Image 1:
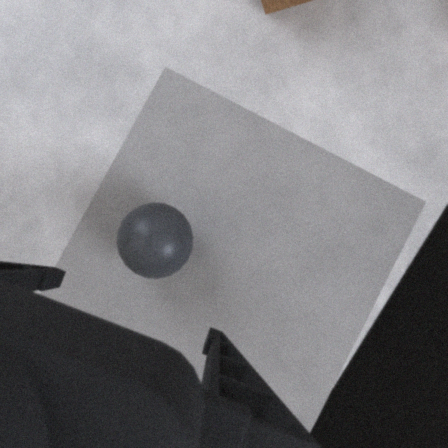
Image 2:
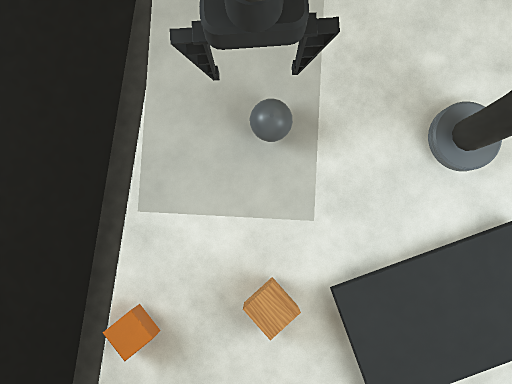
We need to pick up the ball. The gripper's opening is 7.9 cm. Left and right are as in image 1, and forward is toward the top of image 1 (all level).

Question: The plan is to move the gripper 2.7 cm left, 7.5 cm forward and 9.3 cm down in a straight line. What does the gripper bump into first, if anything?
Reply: The ball
